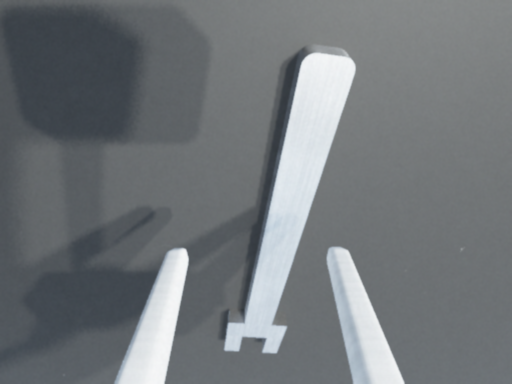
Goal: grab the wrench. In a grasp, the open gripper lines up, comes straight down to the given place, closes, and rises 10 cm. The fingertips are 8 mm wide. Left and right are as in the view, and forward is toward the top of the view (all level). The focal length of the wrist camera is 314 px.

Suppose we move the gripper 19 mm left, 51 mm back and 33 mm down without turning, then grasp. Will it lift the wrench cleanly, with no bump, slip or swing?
No

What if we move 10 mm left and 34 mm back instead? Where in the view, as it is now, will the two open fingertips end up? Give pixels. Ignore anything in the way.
[172, 310] and [288, 309]

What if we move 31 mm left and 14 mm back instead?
[104, 281] and [234, 280]

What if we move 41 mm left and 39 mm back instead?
[99, 318] and [211, 317]

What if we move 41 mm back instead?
[201, 320] and [312, 319]

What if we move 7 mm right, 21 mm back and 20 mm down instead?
[219, 247] and [328, 246]
